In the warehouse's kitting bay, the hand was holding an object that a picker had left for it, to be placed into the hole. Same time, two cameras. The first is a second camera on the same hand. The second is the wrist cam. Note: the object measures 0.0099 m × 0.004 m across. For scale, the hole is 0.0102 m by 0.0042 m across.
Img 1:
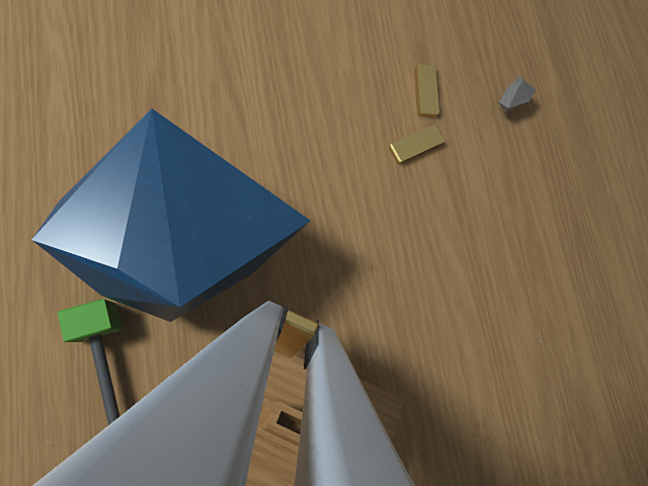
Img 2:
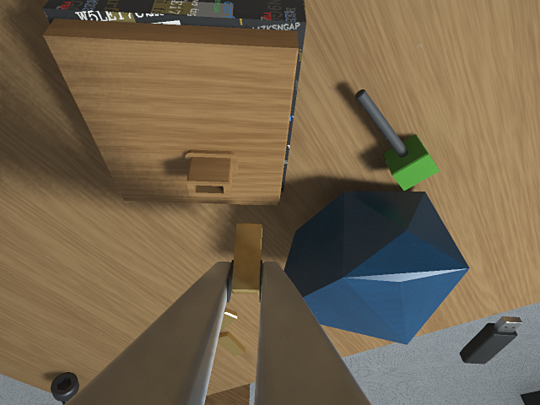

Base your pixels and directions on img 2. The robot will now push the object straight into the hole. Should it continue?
No. Tilt the object's back end 5° to the near side, pivoting on its leading end. Turn it 3° clockwise, as seen from its back end. Move the object 16.1 mm left and 18.6 mm to the near side. Then push it straight in.
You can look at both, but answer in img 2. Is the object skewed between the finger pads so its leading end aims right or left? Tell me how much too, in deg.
1° right
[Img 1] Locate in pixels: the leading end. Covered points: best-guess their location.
(279, 347)
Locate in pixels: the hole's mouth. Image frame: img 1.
(292, 423)
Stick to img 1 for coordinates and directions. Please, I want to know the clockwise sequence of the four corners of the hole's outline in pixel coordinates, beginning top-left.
(281, 410), (308, 423), (303, 436), (276, 423)
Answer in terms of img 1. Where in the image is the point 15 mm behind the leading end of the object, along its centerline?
(291, 334)
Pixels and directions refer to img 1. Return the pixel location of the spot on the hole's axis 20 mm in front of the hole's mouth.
(308, 419)
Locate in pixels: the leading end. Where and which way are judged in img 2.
(249, 224)
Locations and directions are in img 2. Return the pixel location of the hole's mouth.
(209, 189)
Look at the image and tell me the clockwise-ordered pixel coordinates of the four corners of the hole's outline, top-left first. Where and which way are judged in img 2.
(193, 185), (223, 186), (223, 193), (195, 192)
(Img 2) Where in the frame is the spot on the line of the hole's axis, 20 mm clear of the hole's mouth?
(202, 239)
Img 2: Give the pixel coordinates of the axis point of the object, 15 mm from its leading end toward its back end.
(247, 260)
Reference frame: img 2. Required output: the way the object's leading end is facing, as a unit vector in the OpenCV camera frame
[0.02, -0.86, 0.51]
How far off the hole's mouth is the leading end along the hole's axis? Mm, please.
1.8 mm
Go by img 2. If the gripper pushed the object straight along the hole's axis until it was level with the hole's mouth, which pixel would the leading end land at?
(249, 220)
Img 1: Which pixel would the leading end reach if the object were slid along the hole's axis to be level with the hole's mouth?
(278, 349)
